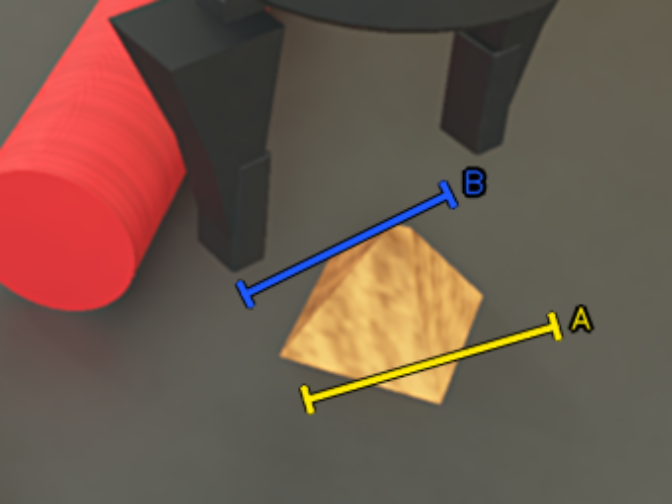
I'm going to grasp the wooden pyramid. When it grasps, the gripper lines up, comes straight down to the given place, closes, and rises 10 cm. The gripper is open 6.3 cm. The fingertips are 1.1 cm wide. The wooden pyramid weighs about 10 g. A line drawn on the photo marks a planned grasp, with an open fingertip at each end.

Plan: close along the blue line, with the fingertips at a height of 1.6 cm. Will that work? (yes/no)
no
